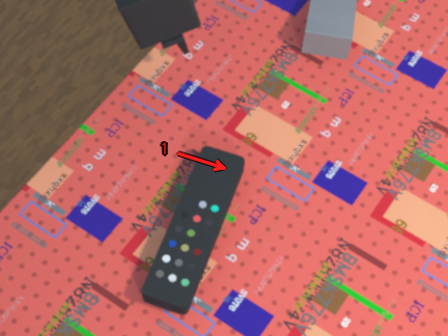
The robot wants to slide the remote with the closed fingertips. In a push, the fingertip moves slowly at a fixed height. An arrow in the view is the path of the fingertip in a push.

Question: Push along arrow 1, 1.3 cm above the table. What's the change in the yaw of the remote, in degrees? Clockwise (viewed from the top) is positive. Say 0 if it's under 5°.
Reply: 16
